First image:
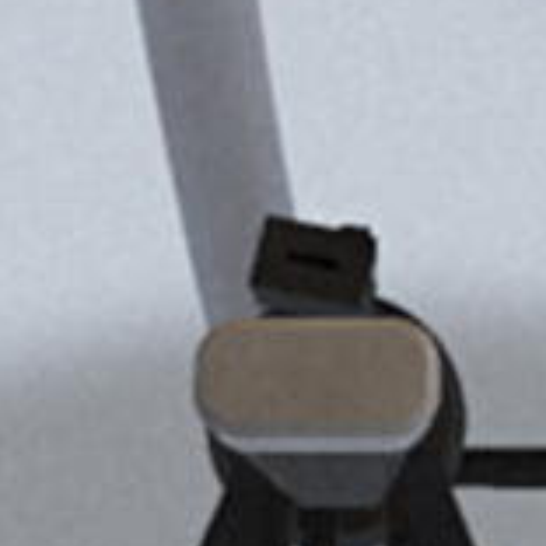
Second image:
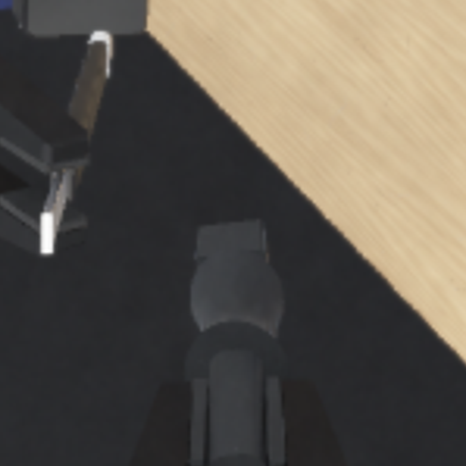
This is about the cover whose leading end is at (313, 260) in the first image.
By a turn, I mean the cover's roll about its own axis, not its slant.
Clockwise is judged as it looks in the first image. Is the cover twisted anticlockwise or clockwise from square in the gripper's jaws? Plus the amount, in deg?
Clockwise, 6°
